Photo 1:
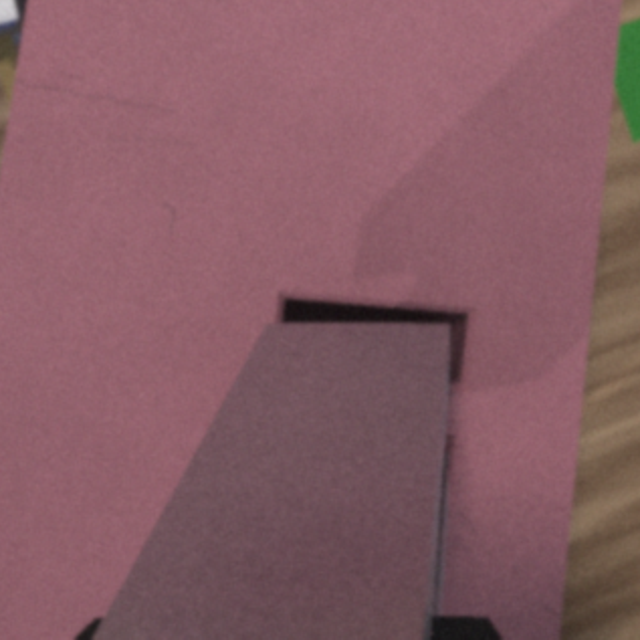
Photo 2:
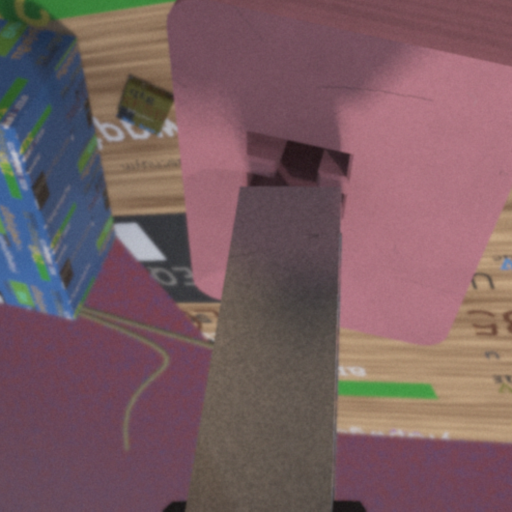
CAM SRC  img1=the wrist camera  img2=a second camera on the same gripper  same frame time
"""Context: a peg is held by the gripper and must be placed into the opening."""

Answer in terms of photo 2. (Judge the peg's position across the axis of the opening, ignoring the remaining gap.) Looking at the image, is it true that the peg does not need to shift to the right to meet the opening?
Yes
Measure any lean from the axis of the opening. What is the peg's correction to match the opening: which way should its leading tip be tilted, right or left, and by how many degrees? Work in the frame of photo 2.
Right, 9 degrees
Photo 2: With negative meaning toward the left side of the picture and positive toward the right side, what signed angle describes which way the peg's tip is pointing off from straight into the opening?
-9°
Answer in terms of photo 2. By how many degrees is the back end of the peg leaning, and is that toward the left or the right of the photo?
9°, toward the right.
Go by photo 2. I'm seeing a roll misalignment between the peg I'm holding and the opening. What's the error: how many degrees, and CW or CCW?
7° CCW
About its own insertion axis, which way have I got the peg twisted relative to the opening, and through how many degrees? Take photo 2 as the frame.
Counterclockwise, through 7 degrees.
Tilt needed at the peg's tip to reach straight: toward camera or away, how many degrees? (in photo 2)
Toward, 8°
